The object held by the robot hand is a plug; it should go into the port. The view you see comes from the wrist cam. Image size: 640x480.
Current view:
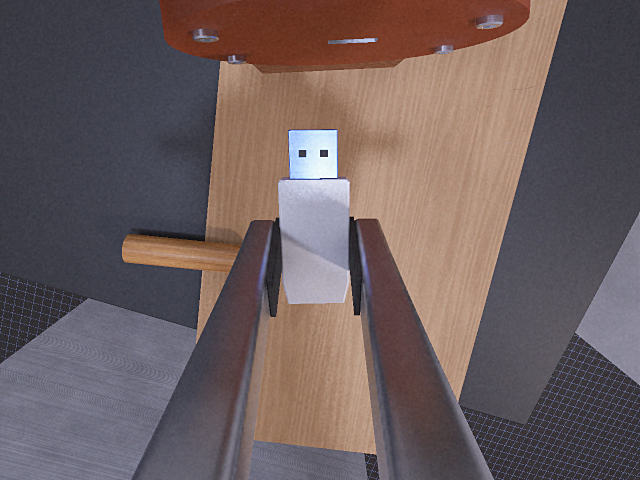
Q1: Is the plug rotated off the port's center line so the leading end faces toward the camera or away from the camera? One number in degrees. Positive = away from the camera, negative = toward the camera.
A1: 0

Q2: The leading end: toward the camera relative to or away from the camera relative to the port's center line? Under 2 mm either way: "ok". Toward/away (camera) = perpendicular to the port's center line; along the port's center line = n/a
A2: Toward

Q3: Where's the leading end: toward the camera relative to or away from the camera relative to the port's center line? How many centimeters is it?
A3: Toward, 0.69 cm

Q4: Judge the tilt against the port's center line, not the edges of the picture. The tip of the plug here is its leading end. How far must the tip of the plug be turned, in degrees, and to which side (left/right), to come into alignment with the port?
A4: 2 degrees, left

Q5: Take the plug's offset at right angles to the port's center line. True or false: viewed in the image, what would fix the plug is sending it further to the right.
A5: True

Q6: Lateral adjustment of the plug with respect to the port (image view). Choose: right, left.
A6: Right

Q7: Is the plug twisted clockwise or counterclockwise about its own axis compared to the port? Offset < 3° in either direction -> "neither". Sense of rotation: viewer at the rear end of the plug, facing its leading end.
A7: neither
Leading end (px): [312, 129]
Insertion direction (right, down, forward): [-0.05, -0.97, -0.25]
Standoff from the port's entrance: 2.07 cm
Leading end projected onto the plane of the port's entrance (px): [307, 37]
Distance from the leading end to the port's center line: 1.28 cm
